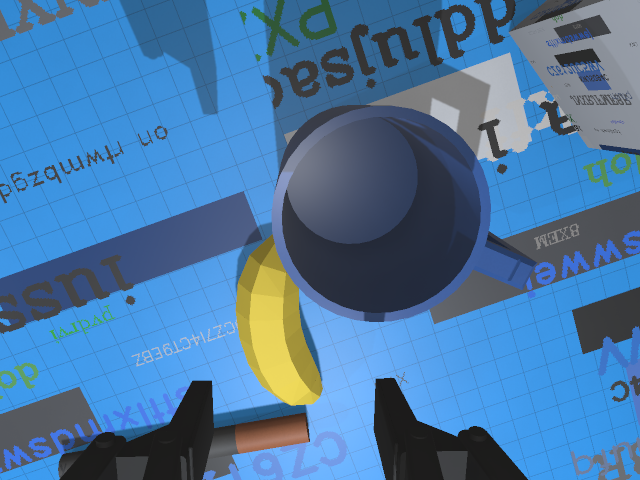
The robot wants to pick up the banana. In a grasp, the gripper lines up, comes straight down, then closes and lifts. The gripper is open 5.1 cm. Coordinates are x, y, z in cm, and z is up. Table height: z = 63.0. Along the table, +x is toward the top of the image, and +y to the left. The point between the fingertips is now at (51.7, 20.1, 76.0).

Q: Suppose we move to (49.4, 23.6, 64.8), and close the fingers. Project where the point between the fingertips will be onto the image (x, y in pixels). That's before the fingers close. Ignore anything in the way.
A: (226, 333)

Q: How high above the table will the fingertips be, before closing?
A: 1.8 cm

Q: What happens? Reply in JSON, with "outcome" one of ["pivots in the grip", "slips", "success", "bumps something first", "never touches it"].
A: {"outcome": "bumps something first"}
